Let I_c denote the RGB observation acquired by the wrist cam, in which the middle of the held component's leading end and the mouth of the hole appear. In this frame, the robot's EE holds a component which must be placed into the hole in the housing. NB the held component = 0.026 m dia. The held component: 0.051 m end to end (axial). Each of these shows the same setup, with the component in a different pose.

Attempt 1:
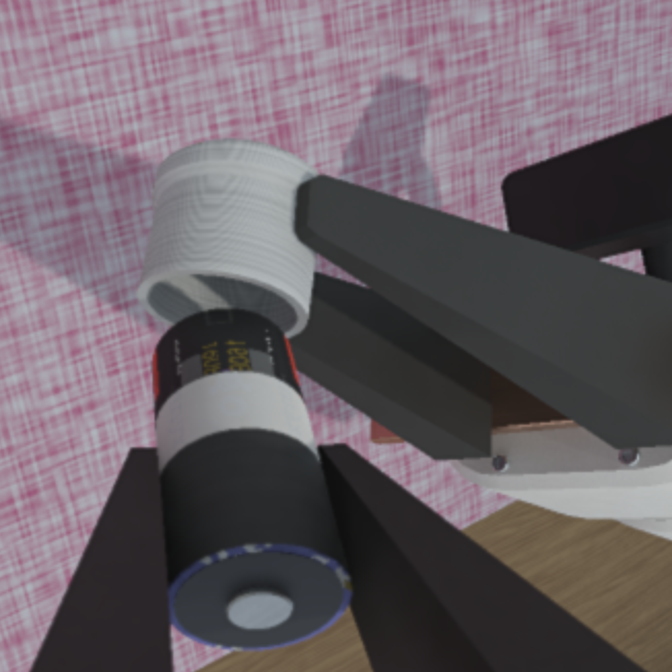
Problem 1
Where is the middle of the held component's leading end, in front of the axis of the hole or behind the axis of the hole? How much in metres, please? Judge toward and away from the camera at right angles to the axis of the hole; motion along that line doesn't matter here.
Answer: 0.0030 m behind
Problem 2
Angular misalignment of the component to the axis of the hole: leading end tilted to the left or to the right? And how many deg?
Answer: 12° left

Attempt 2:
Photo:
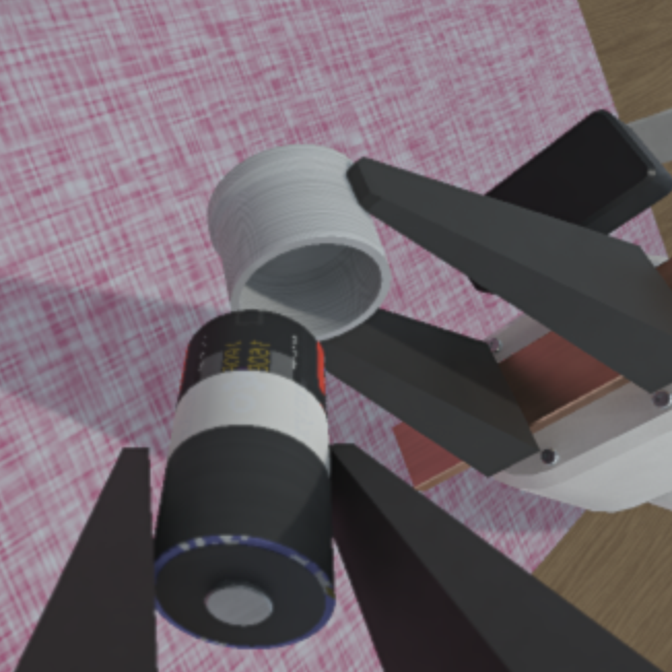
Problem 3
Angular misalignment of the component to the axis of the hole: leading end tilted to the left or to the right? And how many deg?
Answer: 9° right

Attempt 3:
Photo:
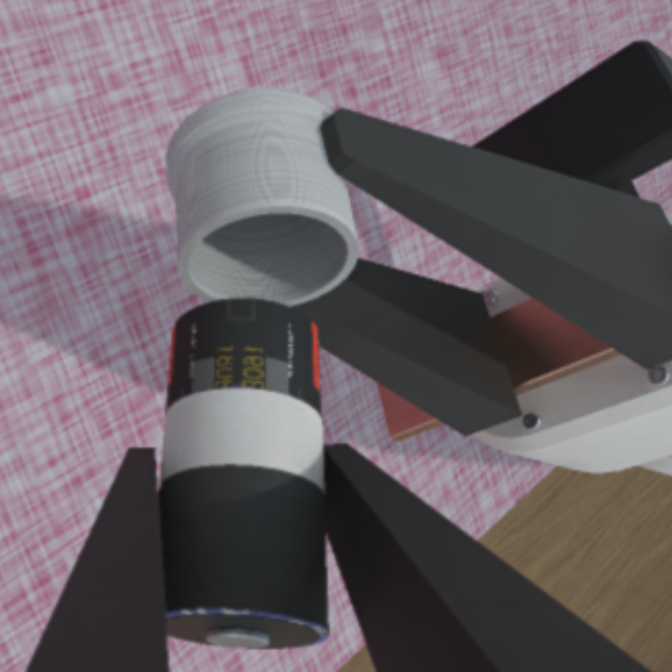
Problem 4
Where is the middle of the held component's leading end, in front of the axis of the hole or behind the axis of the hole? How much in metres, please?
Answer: 0.0046 m behind
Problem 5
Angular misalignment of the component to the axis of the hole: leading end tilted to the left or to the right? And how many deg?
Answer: 6° right

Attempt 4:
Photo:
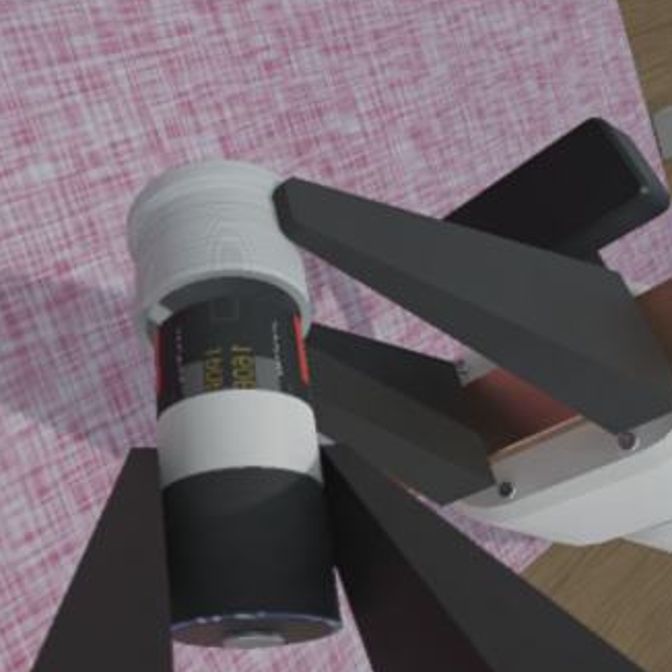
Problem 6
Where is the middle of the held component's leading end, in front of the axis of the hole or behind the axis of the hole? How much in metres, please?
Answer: 0.0026 m in front
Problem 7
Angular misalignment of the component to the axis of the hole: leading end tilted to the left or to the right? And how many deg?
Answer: 1° right

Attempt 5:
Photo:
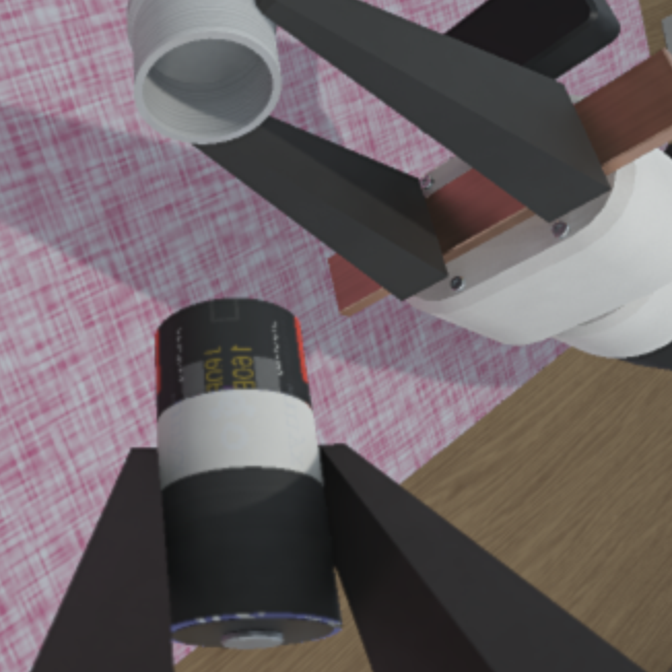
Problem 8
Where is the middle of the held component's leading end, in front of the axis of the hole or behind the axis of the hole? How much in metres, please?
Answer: 0.0000 m
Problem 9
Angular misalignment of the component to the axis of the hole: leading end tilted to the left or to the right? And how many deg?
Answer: 0°

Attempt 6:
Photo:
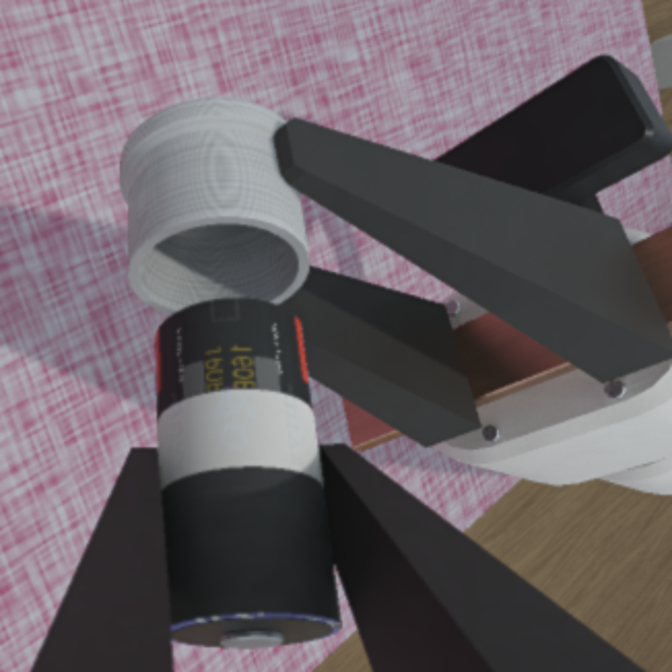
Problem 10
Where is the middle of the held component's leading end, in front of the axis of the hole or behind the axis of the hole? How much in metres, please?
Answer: 0.0057 m behind
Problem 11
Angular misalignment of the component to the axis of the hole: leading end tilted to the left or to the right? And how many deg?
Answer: 0°
